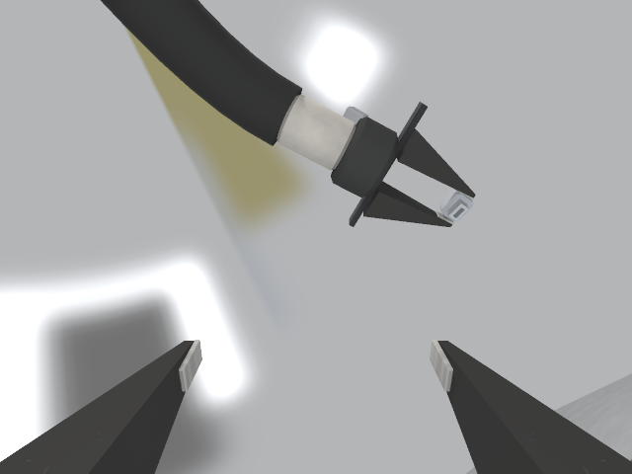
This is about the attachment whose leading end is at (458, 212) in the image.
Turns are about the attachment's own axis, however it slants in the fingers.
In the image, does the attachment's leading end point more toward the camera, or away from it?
toward
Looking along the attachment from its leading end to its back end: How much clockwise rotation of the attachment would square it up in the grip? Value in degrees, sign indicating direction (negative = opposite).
-7
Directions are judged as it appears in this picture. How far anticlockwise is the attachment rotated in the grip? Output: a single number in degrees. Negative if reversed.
-7
